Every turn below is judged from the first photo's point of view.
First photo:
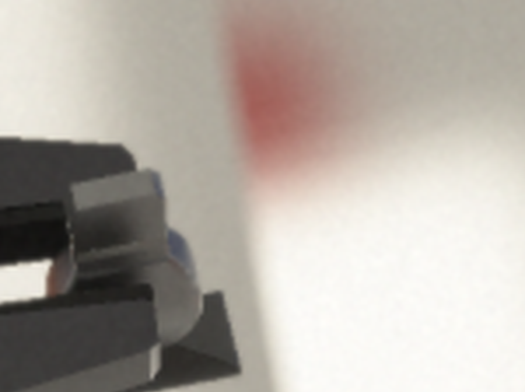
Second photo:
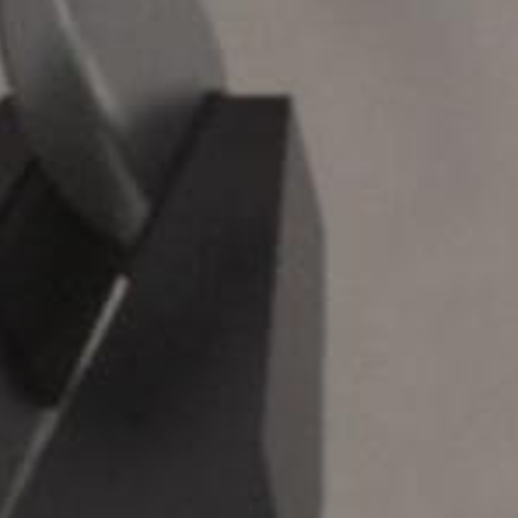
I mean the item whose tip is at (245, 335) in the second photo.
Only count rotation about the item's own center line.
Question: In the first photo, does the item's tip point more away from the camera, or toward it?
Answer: Toward

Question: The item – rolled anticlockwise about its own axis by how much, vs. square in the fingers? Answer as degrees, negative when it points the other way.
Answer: 4.7

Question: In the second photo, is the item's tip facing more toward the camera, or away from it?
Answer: Away
